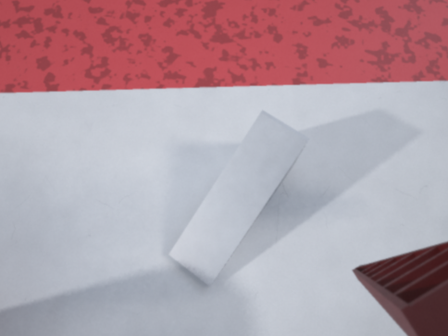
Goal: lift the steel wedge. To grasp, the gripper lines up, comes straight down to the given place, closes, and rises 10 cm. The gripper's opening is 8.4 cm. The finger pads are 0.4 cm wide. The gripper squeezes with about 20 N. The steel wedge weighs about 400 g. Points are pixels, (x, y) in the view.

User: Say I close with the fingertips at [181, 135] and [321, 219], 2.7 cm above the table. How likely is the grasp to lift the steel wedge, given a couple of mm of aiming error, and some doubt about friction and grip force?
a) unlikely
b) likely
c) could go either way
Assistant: c
